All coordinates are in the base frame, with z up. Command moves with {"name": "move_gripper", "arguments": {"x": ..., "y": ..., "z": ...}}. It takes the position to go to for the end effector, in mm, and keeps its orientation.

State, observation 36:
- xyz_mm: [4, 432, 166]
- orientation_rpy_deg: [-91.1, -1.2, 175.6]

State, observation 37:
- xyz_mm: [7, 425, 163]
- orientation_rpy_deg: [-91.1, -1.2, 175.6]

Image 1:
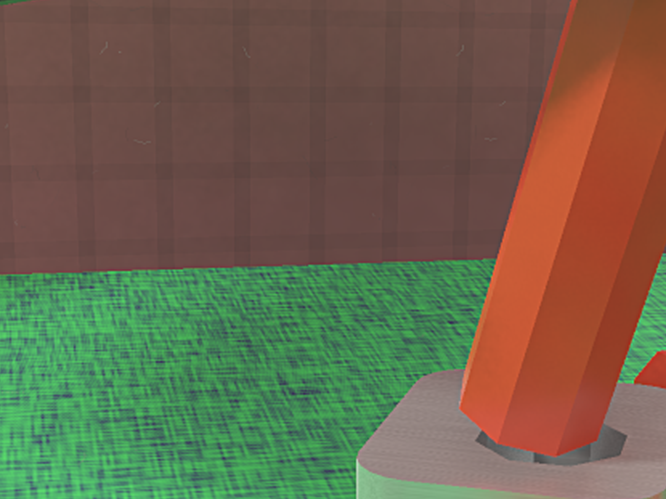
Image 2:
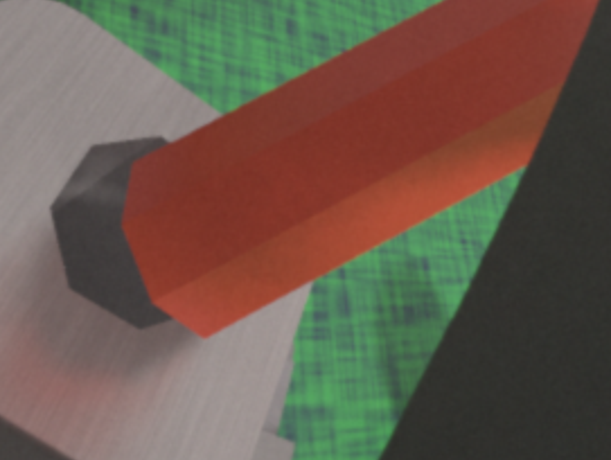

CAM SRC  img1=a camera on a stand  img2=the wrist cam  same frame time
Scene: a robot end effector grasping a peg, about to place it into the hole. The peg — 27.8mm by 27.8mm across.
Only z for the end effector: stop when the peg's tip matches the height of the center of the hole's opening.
{"name": "move_gripper", "arguments": {"x": 7, "y": 425, "z": 156}}

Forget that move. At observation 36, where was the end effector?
[4, 432, 166]
